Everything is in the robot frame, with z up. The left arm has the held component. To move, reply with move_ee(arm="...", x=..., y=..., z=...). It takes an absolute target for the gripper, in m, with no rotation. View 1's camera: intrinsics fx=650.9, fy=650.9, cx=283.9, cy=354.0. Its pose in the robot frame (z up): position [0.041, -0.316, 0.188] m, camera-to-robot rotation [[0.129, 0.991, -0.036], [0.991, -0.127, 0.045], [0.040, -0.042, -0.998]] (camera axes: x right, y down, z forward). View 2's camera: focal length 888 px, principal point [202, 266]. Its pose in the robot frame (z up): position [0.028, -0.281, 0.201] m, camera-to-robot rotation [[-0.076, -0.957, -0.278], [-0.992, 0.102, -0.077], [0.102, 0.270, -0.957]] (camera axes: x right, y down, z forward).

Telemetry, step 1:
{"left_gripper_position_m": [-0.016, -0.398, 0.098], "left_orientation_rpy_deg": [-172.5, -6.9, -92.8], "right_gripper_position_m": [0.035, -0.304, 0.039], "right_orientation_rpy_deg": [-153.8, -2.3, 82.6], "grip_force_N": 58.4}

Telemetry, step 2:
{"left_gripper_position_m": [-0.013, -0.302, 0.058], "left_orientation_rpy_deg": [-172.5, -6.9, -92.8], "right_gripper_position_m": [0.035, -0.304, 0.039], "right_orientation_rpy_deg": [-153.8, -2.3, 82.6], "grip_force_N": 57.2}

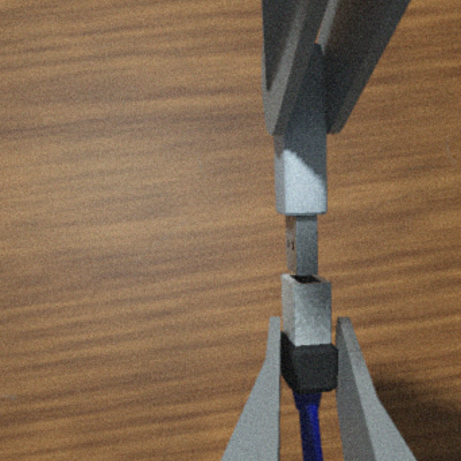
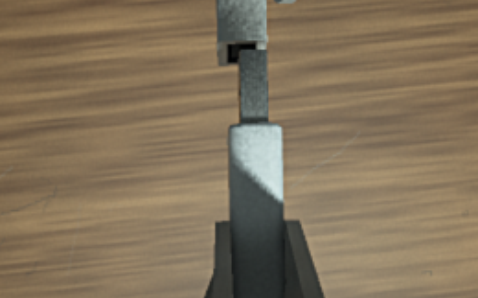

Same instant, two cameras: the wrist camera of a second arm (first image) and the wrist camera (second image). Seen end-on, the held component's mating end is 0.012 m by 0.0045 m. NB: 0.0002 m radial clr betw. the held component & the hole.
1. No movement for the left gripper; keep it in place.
move_ee(arm="left", x=-0.013, y=-0.302, z=0.058)
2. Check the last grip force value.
57.2 N
